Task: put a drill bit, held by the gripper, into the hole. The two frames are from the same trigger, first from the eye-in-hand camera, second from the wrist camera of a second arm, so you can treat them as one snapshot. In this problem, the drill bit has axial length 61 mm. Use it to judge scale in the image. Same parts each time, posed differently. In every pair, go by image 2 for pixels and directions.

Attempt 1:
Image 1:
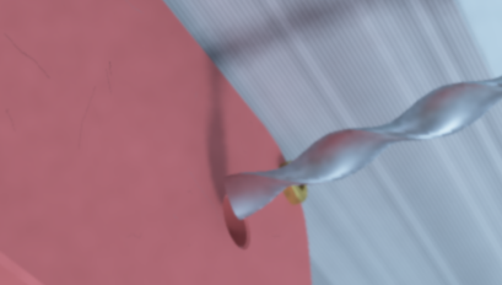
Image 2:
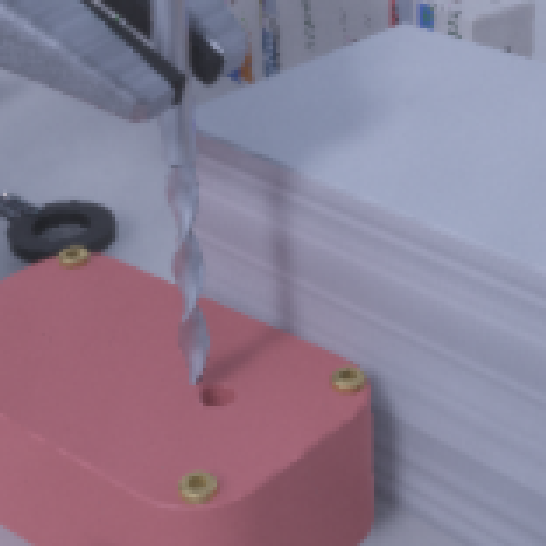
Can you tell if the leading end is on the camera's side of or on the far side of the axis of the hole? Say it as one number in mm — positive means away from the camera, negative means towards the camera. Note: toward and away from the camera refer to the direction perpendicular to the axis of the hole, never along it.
2.9
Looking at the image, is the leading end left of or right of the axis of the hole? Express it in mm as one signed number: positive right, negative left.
-2.8
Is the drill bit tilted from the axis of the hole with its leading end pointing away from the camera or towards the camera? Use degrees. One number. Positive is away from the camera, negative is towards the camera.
-3

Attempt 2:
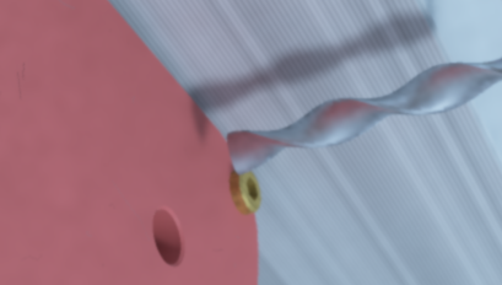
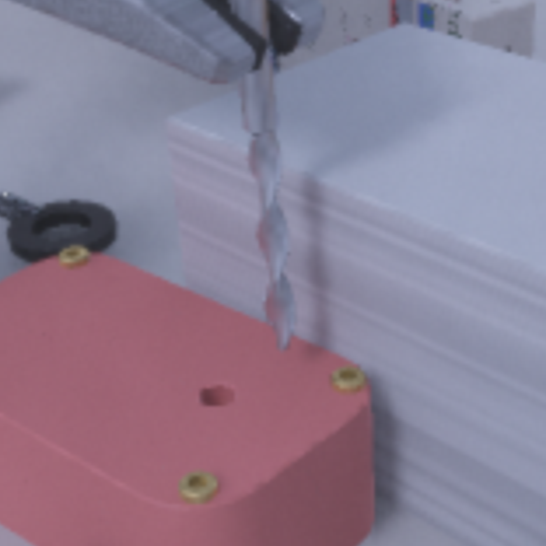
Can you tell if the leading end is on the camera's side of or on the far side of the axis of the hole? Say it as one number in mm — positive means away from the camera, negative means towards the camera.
4.9
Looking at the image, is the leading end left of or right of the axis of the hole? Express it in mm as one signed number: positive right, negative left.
10.3
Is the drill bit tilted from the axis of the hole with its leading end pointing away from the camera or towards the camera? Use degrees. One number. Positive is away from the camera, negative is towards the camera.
-1

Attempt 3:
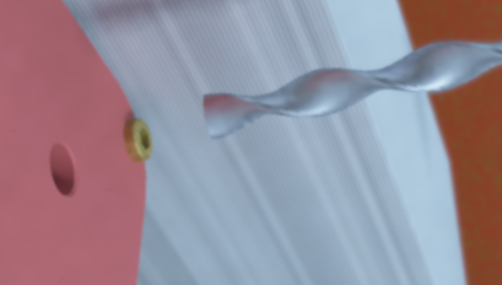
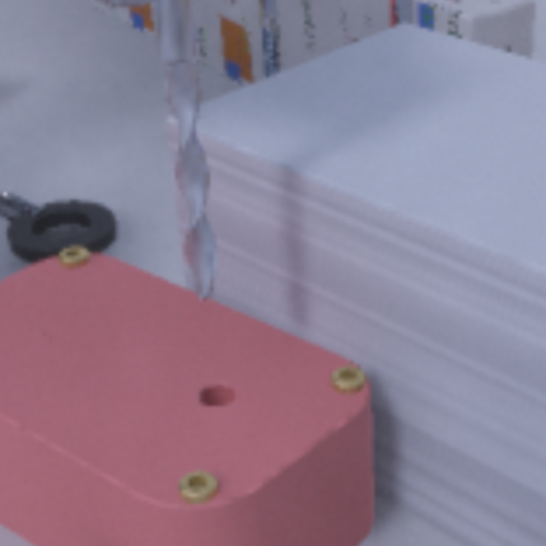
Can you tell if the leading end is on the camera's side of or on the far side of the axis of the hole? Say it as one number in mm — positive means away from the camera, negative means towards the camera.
2.0
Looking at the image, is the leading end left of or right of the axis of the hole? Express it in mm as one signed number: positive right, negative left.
-0.1
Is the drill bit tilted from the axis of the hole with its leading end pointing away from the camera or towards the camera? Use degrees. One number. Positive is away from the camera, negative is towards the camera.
0

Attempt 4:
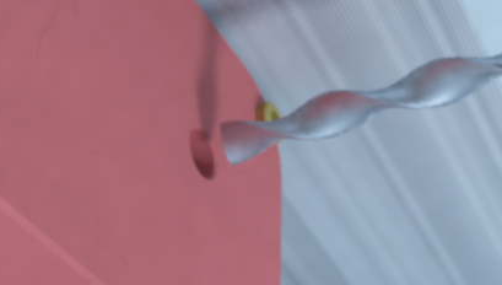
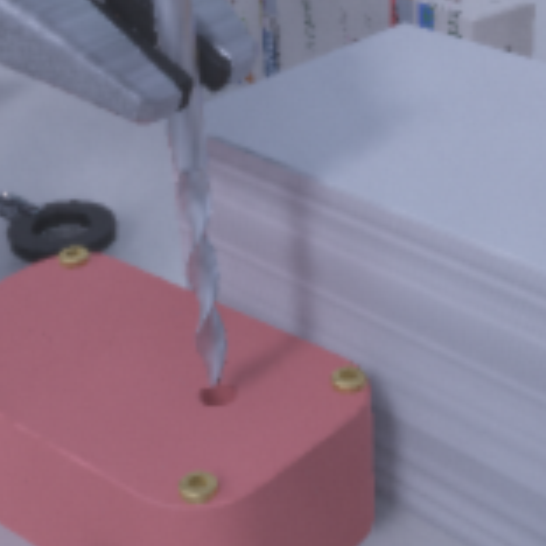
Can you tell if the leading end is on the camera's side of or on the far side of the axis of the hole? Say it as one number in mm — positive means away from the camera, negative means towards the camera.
0.2
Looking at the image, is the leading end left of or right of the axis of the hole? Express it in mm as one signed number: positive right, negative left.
-0.2
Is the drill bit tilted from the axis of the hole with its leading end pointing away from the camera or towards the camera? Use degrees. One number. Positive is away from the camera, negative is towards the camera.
0
